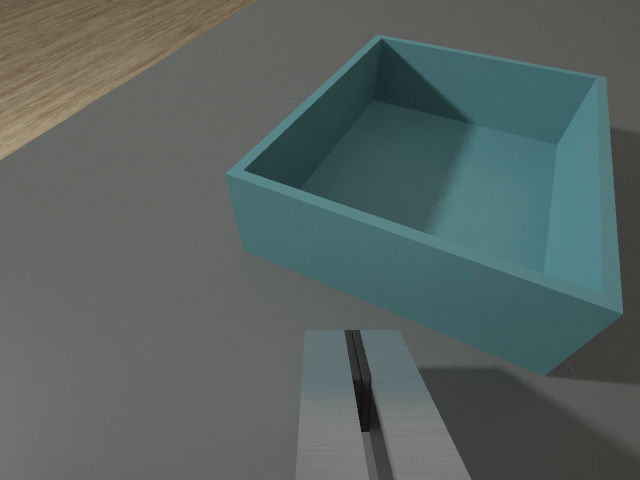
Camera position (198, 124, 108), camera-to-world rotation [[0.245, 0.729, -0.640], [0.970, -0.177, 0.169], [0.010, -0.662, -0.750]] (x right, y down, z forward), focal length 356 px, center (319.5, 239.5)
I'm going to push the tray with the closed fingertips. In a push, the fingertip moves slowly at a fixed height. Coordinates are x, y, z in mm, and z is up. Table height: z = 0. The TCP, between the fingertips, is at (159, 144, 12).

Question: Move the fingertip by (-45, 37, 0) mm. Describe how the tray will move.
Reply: It slides along with almost no turn.

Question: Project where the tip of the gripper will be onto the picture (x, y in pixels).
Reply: (408, 220)

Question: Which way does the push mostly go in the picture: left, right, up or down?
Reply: up
